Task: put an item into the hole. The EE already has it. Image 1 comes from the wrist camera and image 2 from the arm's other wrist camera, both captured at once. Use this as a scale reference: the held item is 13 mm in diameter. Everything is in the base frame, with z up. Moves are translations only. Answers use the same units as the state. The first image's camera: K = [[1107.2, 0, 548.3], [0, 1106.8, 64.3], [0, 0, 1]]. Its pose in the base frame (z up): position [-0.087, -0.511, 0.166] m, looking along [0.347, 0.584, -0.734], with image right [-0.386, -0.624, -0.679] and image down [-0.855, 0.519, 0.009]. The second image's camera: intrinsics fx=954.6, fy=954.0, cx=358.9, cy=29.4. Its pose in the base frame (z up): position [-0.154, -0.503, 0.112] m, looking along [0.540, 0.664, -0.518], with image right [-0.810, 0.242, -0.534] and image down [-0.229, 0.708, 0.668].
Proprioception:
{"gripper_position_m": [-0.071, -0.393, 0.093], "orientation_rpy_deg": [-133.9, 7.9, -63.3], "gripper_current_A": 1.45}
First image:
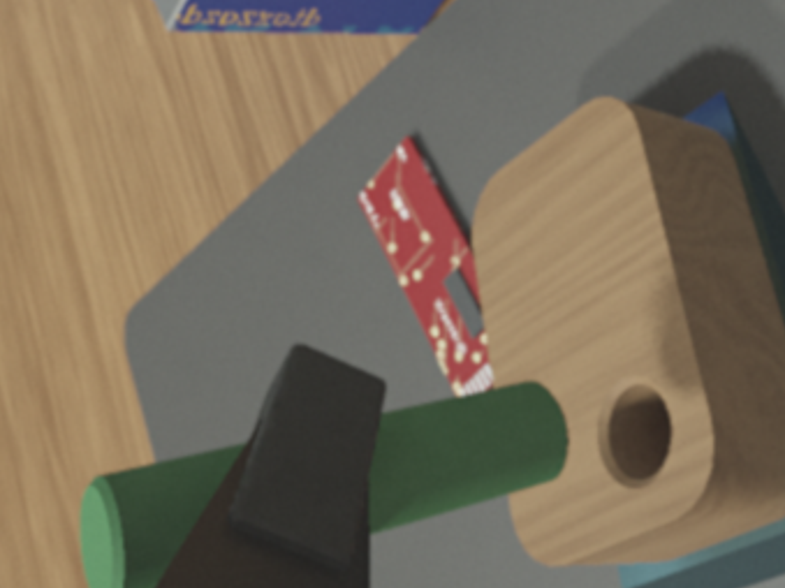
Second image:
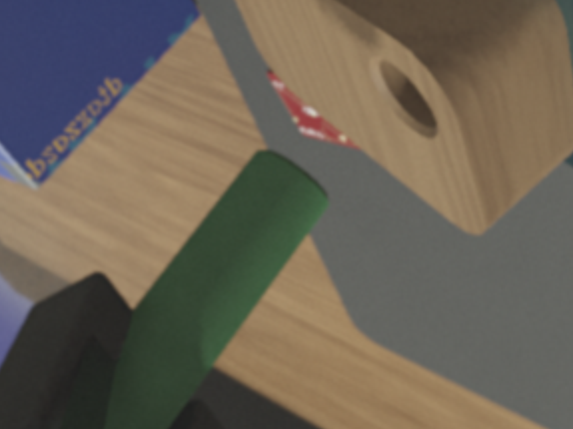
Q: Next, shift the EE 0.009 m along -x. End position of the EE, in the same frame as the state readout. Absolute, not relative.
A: [-0.080, -0.393, 0.093]
